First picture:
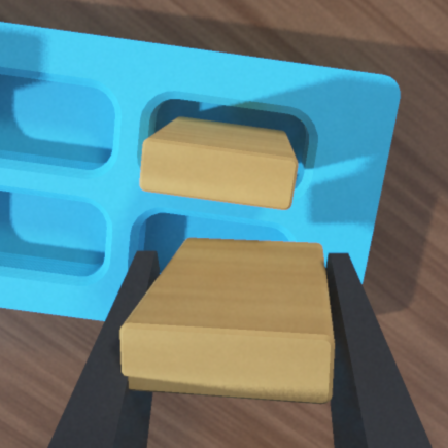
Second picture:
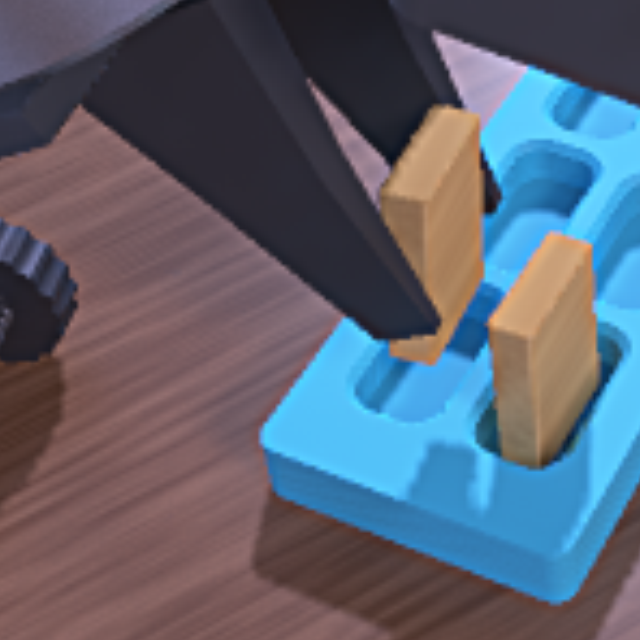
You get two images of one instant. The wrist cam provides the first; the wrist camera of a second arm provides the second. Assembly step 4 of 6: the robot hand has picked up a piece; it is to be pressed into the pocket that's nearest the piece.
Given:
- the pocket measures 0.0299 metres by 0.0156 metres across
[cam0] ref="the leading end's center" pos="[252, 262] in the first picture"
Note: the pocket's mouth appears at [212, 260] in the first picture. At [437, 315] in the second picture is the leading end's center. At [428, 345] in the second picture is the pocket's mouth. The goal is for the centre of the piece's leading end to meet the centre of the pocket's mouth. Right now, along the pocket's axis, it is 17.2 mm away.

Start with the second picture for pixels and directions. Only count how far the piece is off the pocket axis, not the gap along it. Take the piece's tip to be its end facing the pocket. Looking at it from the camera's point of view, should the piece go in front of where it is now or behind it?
behind
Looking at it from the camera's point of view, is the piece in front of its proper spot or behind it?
front
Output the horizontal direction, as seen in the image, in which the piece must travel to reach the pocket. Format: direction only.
left
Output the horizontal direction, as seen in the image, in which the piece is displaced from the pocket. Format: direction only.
right
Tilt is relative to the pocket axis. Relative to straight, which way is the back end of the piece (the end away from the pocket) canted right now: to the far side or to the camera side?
Far side
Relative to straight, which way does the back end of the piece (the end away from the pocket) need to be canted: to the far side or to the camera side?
Camera side
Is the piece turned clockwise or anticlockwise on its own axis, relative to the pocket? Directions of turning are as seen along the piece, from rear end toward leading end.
anticlockwise
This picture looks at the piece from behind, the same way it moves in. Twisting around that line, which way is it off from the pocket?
Counterclockwise.
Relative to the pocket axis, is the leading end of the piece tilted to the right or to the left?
left
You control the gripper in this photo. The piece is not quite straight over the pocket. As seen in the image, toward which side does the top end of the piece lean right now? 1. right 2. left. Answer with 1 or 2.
1
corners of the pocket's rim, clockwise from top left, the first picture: [139, 211], [295, 232], [282, 306], [133, 286]
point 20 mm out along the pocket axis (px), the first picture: [202, 304]
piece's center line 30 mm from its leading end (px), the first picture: [227, 354]
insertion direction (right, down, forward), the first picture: [0.02, -0.25, 0.97]
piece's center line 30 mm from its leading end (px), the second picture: [430, 164]
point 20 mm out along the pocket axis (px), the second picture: [417, 259]
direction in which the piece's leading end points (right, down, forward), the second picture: [0.03, 0.78, 0.63]
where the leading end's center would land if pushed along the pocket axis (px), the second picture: [446, 388]
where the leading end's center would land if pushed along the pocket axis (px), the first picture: [253, 230]
